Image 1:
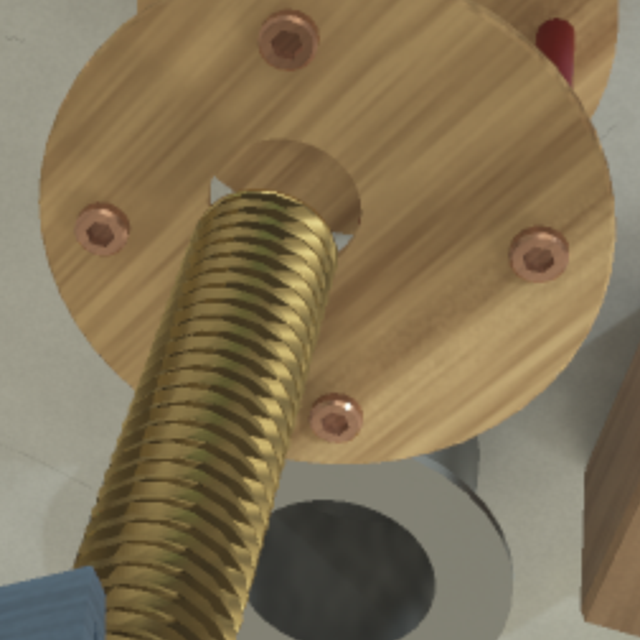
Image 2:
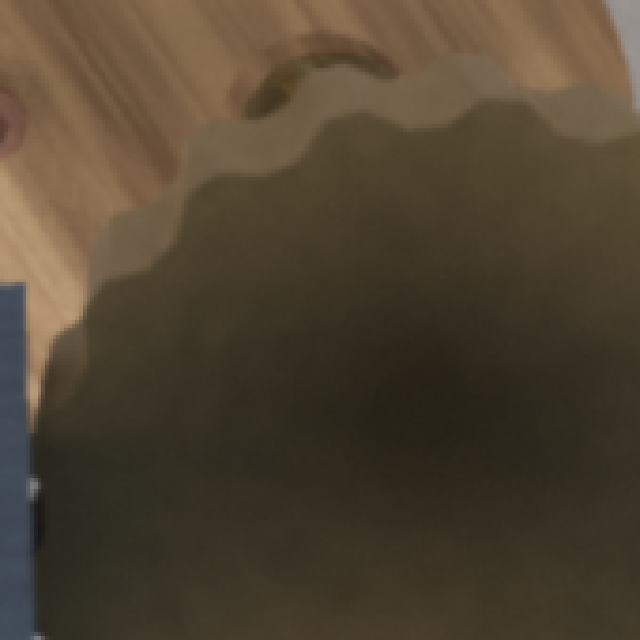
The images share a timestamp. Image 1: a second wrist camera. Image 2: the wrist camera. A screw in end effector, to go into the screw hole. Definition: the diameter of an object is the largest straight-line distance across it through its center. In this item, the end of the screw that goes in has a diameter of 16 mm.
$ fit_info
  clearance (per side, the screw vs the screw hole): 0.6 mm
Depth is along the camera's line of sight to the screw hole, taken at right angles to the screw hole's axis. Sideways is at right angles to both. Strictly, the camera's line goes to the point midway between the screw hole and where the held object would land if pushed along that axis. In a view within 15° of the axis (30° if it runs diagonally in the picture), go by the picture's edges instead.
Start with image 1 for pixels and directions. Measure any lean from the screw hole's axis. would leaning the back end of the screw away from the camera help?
no
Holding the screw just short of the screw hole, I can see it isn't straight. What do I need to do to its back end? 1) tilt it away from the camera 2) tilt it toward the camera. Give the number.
2
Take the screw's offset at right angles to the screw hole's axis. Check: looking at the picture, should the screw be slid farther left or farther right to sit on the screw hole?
Farther right
